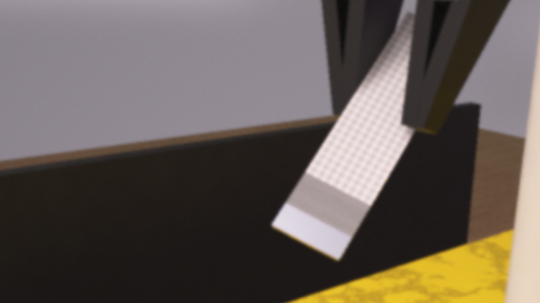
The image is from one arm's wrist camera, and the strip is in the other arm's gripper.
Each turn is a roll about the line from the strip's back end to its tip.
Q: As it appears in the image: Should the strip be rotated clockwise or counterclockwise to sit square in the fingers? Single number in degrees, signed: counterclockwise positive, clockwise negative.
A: 27
